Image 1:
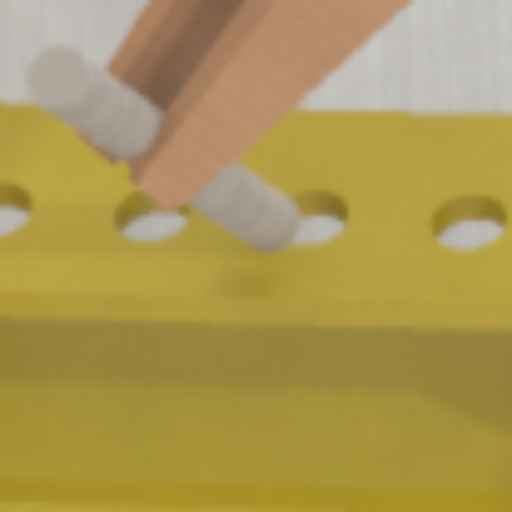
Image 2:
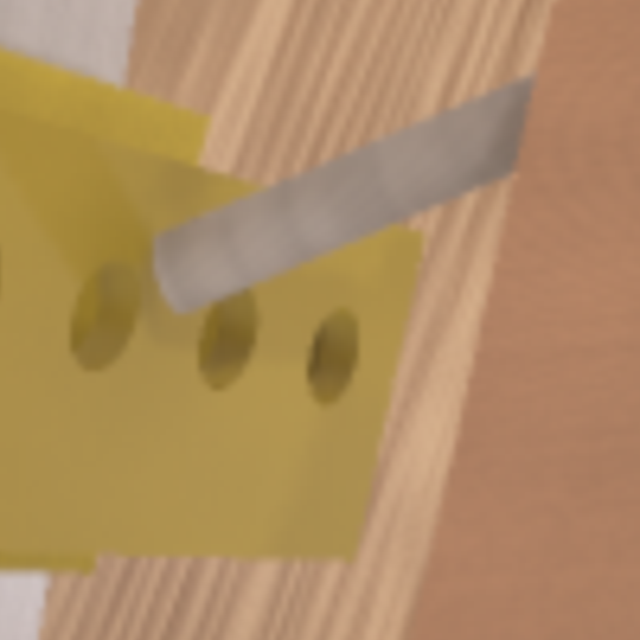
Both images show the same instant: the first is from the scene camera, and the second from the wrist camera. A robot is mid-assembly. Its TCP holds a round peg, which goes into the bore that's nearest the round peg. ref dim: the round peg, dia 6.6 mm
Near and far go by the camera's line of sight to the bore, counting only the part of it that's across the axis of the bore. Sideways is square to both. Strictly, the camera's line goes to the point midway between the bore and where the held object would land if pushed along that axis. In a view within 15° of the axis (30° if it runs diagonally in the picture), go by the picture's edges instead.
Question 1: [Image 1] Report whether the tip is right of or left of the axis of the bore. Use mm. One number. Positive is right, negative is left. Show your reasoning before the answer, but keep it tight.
Tip at (272, 223), bore at (310, 217)
Gap along the axis ≈ 3.0 mm
Pushed straight in, it lands at (275, 242)
Its miss has a component of 38.9 px left
Scale that way ≈ 9.01 px/mm
Offset = 38.9 / 9.01 = 4.3 mm
Answer: -4.3
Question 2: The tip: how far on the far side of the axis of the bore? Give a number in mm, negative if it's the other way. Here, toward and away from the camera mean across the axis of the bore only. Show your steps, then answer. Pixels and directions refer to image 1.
Image 1: tip at (272, 223), bore at (310, 217)
Image 2: tip at (172, 273), bore at (106, 315)
Let g be the gap along the axis, d the offset away from image 1's camera, and s the offset to the right in image 1
s ≈ -4.3 mm
In image 1 it looks 0.1 mm out along the axis: 0.72 g + 0.7 d = 0.1
In image 2 it looks -4.1 mm across the axis (down is positive): 0.95 d + 0.32 s = -4.1
Solving: g = 2.9 mm, d = -2.9 mm
Answer: -2.9
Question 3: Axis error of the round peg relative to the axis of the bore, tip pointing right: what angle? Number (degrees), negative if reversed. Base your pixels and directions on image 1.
17
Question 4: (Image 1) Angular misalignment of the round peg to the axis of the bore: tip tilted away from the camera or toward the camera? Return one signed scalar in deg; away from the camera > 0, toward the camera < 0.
28
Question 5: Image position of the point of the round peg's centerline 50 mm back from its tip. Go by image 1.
(110, 113)
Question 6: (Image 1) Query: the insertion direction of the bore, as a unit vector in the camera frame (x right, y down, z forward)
[-0.02, 0.77, 0.64]
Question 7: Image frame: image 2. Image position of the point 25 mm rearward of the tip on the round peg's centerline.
(450, 154)
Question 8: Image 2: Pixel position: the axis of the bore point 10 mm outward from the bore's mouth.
(207, 337)
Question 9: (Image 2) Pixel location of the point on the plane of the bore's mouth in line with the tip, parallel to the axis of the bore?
(143, 267)
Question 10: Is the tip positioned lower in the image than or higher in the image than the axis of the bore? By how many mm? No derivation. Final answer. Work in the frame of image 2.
higher, 4.1 mm
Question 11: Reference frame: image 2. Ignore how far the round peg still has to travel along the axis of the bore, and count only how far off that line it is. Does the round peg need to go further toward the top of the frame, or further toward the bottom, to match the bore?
Further toward the bottom
